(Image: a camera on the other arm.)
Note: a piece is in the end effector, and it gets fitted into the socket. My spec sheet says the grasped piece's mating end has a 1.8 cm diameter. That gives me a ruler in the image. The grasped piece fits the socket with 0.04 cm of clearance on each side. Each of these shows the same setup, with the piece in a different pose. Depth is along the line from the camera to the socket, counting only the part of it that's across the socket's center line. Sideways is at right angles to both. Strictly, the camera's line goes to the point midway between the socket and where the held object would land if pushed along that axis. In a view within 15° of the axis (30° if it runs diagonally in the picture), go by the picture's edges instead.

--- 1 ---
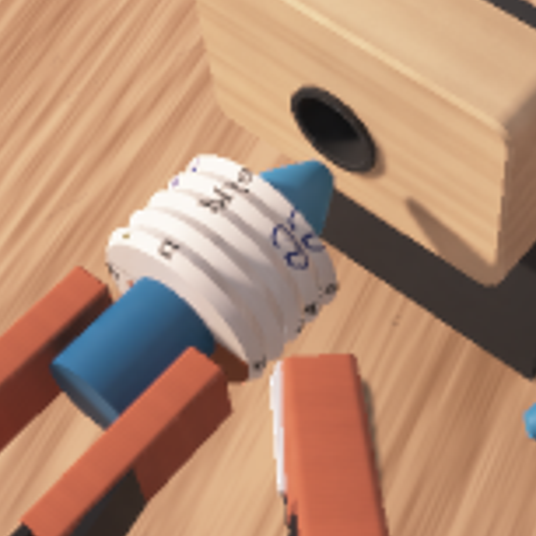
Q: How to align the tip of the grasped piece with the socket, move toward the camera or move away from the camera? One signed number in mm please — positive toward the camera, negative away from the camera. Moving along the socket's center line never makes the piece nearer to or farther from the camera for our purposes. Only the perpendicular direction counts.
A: -2.8
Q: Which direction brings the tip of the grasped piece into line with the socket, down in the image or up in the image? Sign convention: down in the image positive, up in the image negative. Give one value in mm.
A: -4.7
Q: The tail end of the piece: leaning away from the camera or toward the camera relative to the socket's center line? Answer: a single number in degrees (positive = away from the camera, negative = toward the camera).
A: -3
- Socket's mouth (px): [330, 133]
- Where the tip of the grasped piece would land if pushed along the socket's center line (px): [350, 144]

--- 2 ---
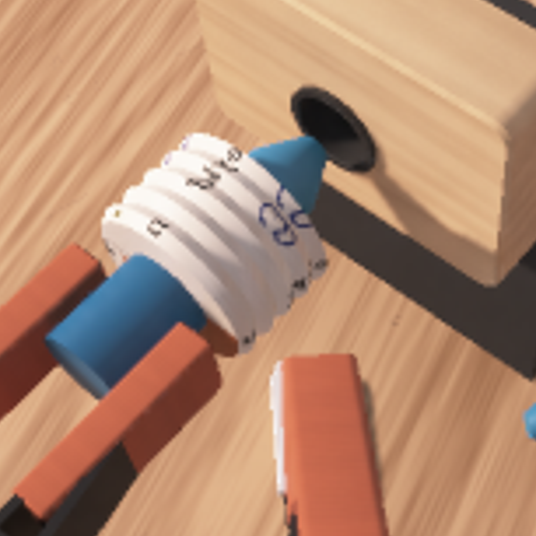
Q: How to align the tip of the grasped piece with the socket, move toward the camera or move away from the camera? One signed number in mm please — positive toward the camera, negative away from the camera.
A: 0.0
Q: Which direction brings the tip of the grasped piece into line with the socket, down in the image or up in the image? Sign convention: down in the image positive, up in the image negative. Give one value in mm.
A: 0.0
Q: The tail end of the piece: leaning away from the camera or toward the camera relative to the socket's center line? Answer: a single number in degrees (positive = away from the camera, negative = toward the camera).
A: 0
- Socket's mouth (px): [330, 133]
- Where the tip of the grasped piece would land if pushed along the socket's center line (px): [330, 133]

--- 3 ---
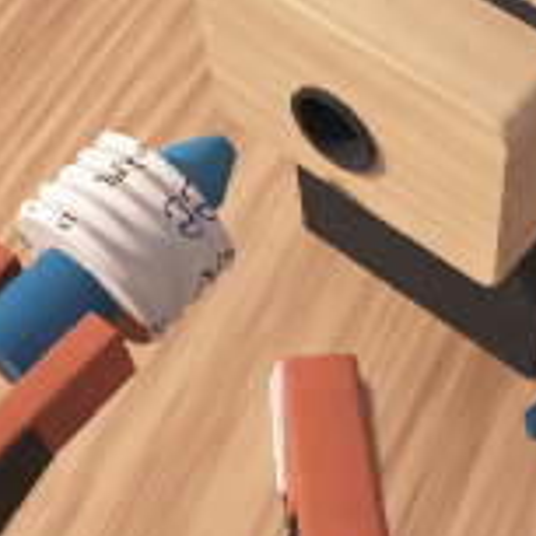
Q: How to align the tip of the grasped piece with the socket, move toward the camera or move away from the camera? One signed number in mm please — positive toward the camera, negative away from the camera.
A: 19.5
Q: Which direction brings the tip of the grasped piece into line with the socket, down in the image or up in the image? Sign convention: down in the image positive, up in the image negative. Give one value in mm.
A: 14.1
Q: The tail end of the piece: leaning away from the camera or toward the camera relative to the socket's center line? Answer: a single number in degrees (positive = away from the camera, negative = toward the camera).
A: -1
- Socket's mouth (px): [330, 133]
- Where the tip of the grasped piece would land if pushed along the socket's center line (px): [260, 112]

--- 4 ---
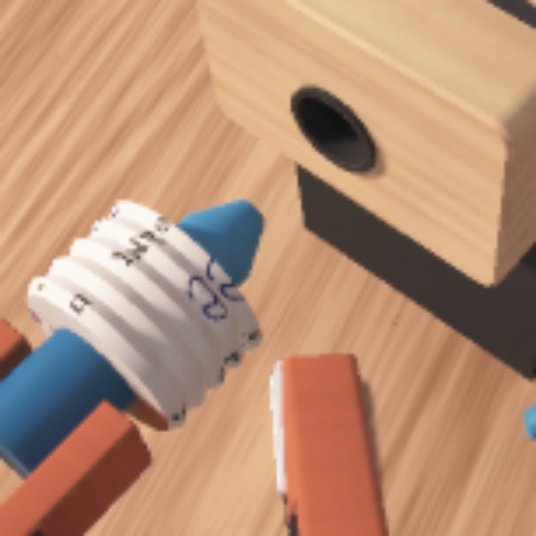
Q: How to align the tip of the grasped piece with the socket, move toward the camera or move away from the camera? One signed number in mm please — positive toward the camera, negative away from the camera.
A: -0.1
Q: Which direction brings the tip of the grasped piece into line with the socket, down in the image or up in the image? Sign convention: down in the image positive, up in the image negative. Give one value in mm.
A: -0.4
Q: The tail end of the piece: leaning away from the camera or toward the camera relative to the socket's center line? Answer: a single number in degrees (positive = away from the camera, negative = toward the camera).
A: 0
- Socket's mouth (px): [330, 133]
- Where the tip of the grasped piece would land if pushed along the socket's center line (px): [332, 134]

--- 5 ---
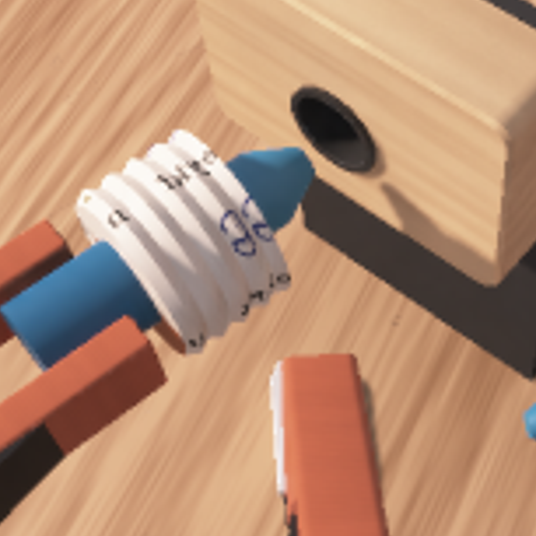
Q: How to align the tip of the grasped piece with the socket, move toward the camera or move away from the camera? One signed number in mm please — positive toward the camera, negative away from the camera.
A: -0.1
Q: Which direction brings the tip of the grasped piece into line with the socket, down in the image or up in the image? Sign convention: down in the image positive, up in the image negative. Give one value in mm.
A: -0.4
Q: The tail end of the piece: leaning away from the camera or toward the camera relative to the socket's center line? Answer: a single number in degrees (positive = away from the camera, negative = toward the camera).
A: 6
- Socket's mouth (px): [330, 133]
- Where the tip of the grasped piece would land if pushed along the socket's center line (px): [332, 134]

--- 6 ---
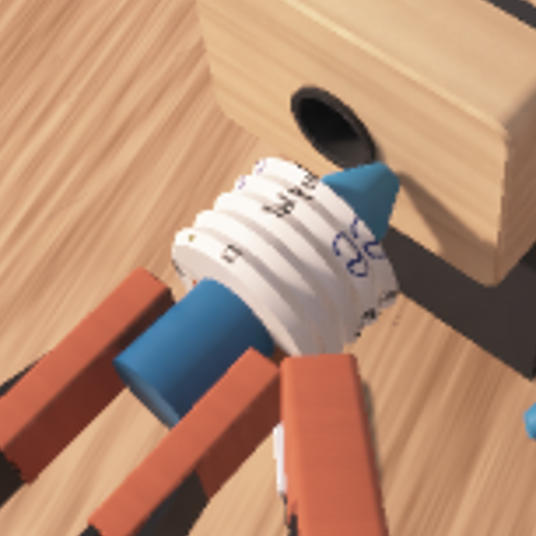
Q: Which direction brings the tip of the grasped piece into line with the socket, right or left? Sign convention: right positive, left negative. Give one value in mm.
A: -15.1
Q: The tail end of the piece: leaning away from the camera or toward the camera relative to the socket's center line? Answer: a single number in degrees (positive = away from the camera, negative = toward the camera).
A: 1
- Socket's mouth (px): [330, 133]
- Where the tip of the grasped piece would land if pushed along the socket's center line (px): [390, 172]

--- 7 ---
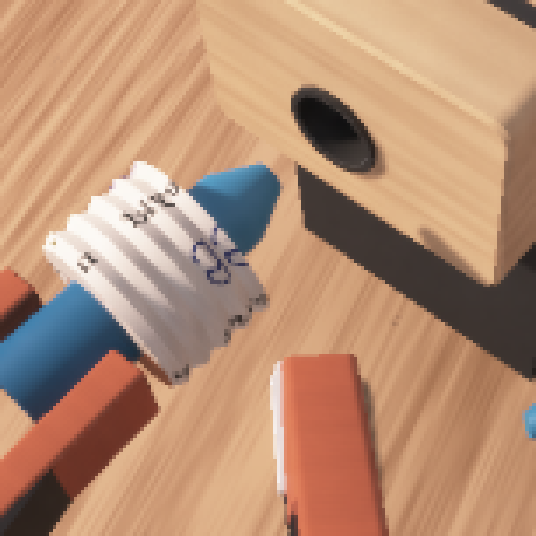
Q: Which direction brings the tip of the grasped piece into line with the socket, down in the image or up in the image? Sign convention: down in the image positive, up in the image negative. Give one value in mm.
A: 2.4
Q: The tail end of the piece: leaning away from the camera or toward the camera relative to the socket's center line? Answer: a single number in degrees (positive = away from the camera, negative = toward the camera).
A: 7
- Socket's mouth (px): [330, 133]
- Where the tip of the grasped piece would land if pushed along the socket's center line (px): [322, 124]

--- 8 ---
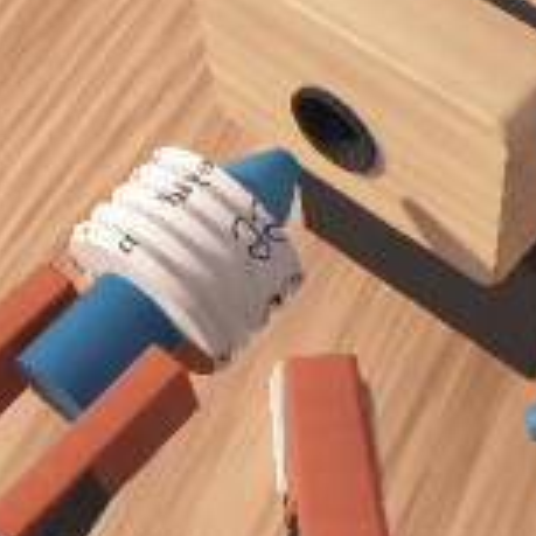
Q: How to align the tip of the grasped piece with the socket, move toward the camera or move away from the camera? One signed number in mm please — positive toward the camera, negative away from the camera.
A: -2.4
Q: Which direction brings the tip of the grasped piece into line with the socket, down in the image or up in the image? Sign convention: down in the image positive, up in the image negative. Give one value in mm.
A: 2.3
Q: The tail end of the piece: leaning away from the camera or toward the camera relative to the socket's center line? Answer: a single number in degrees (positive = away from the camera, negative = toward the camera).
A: -1
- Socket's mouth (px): [330, 133]
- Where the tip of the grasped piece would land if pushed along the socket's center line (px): [326, 122]
